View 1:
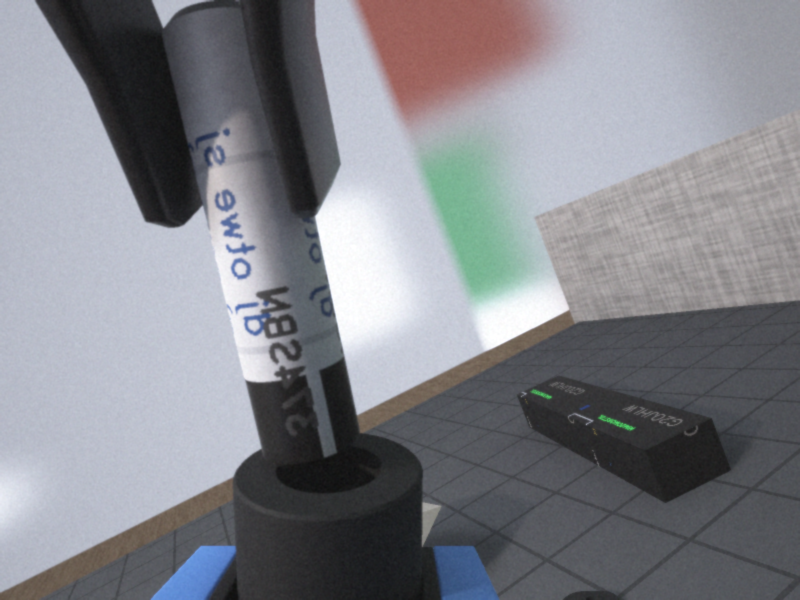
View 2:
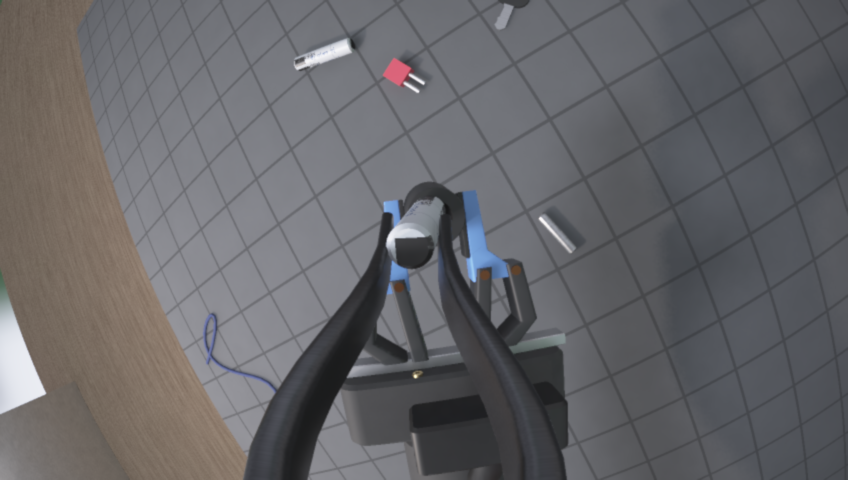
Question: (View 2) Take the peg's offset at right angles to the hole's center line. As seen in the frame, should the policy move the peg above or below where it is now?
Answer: Below
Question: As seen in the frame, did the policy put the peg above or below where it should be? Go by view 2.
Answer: Above
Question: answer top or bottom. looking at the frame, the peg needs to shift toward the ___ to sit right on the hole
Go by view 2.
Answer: bottom
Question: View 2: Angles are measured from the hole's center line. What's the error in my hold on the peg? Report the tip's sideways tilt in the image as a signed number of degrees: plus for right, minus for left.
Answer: 10°
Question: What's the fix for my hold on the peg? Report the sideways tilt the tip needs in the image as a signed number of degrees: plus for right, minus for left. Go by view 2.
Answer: -10°
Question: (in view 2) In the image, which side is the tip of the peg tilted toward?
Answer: Right
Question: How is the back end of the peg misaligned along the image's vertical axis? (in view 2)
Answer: Tilted down
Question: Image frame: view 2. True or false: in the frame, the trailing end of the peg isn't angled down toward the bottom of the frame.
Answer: False
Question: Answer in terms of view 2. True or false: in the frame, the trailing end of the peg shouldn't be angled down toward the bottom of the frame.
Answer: True
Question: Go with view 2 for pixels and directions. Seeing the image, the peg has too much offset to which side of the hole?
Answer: The left
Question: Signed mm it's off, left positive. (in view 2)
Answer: 3 mm
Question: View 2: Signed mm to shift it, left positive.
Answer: -3 mm
